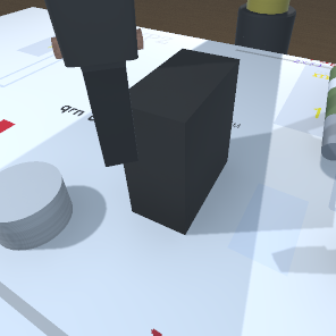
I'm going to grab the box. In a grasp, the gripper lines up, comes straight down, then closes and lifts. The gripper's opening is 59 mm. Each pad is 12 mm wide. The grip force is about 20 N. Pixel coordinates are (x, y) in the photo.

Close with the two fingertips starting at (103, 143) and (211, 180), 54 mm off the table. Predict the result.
It's held firmly, and lifts cleanly.
